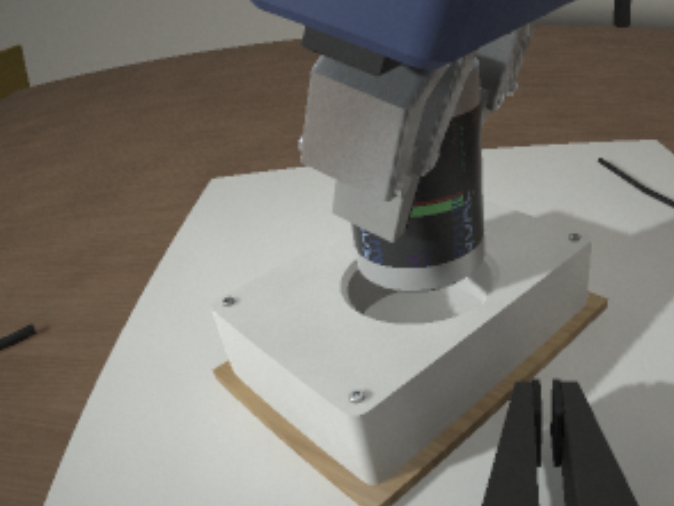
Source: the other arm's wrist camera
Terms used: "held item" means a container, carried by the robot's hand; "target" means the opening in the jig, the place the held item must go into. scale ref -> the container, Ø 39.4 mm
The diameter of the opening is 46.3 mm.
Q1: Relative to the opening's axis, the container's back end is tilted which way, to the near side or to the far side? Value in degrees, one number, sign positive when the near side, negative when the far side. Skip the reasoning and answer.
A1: 0
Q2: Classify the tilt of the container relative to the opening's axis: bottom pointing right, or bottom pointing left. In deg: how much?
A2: 0°
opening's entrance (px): [419, 275]
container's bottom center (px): [421, 259]
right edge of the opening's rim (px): [492, 268]
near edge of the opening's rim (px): [423, 319]
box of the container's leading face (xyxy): [365, 232, 478, 292]
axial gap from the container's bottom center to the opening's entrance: 5 mm
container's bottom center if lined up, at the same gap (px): [417, 261]
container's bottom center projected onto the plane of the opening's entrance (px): [422, 274]
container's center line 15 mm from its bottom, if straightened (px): [417, 216]
